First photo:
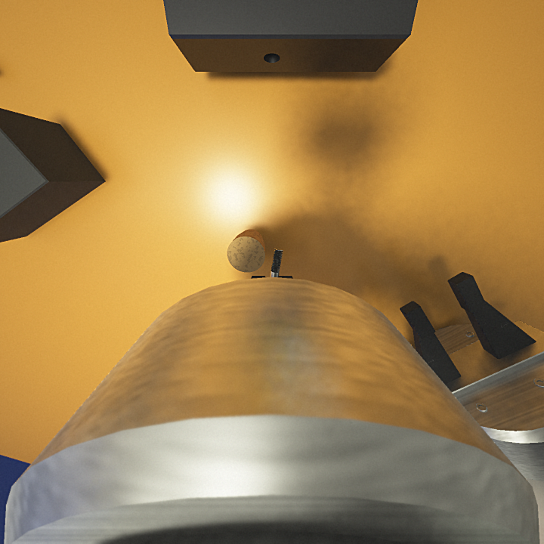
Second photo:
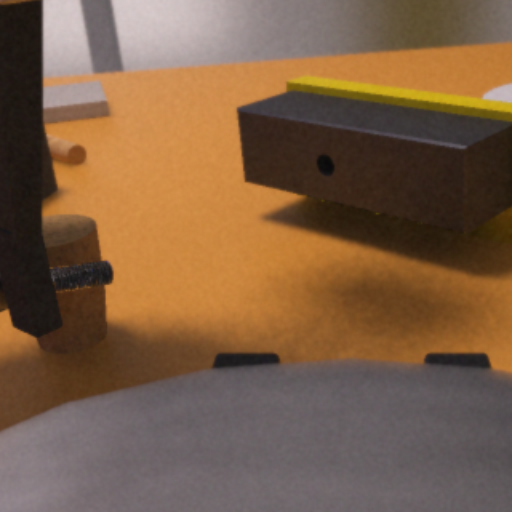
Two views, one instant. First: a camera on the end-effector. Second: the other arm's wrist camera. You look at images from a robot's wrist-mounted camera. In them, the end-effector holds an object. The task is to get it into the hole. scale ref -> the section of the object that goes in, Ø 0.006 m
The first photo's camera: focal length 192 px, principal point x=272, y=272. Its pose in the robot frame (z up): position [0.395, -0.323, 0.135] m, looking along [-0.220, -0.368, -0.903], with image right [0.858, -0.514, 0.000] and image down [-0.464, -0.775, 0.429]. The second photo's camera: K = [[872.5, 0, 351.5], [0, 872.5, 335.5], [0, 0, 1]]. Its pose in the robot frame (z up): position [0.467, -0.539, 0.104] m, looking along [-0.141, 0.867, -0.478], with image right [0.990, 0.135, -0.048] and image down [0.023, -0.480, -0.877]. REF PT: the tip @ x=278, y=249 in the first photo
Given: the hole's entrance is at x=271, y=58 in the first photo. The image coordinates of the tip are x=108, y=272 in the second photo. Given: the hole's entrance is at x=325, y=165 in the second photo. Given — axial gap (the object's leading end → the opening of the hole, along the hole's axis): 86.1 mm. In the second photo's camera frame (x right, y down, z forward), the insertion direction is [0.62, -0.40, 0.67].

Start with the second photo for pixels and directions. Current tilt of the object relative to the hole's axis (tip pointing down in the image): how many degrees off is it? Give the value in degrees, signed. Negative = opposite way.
14
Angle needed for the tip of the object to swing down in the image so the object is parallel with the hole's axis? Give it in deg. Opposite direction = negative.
-14
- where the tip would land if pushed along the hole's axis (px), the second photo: x=337, y=173
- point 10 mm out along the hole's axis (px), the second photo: x=304, y=174
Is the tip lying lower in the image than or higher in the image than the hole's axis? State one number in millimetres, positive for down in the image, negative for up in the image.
3.7
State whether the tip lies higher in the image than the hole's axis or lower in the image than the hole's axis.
lower
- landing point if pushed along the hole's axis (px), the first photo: x=282, y=60
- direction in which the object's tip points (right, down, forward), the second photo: [0.74, -0.18, 0.65]
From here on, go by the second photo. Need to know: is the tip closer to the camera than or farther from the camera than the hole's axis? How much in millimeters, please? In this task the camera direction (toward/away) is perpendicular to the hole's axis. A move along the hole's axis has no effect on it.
3.2 mm closer
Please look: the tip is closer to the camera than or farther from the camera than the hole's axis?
closer
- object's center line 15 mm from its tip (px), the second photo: x=48, y=281
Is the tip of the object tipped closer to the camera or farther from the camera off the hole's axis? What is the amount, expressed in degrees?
4° closer
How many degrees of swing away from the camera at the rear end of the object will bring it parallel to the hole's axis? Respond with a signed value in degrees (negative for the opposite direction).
-4
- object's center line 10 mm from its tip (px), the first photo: x=276, y=264
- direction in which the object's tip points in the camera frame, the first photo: [0.16, -0.96, -0.25]
